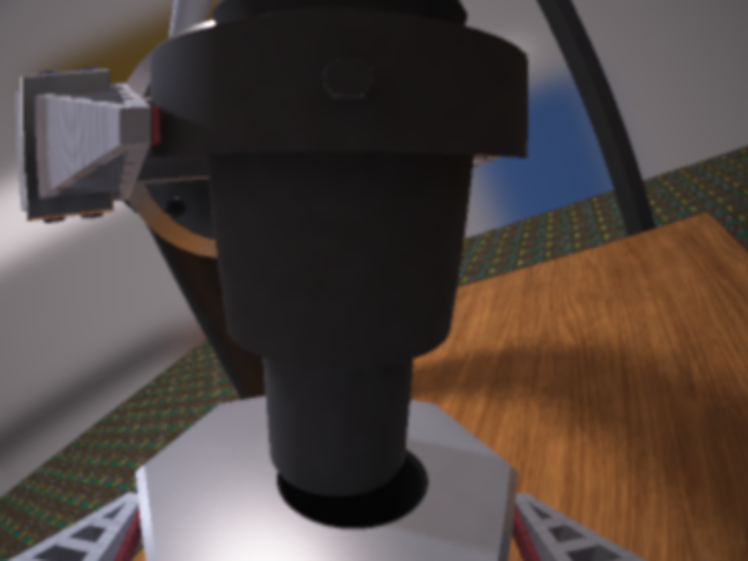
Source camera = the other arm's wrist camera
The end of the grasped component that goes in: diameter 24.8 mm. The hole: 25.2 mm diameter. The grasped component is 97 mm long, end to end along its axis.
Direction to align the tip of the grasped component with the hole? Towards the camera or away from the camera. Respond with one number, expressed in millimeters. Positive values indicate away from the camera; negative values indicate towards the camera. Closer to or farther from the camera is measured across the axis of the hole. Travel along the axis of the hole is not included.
-4.6

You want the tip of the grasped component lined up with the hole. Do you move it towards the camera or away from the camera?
towards

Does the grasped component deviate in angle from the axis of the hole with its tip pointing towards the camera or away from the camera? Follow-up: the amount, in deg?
0 deg

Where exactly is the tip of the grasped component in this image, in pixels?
[337, 454]

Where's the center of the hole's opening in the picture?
[352, 476]

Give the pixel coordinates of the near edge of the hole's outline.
[352, 525]

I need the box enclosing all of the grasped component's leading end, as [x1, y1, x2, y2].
[273, 420, 401, 495]

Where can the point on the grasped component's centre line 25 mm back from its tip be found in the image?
[338, 329]

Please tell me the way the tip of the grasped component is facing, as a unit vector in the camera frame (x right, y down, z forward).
[0.00, 0.96, 0.27]

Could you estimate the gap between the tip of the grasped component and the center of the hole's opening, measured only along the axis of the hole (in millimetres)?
1.6

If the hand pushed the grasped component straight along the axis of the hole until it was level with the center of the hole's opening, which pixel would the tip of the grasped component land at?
[337, 460]

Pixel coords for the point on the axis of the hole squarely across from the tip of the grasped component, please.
[352, 469]

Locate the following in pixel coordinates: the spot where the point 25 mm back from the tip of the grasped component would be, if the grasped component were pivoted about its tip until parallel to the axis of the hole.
[338, 329]
